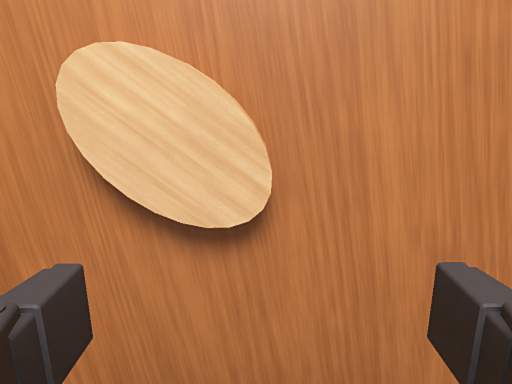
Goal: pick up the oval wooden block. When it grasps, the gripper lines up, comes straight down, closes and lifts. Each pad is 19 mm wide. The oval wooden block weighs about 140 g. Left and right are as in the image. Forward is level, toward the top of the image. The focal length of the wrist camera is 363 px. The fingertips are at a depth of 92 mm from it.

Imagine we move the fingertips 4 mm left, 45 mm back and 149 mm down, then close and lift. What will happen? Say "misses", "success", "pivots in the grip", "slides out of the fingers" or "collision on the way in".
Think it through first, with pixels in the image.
Open fingertips: (189, 240) and (316, 240)
Their height above the table: 10 mm
Way in: clear.
Between the pads: nothing. They close 5 mm to the side of it.
Answer: misses

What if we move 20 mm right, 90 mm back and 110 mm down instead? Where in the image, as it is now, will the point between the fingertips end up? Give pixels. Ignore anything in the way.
(291, 334)
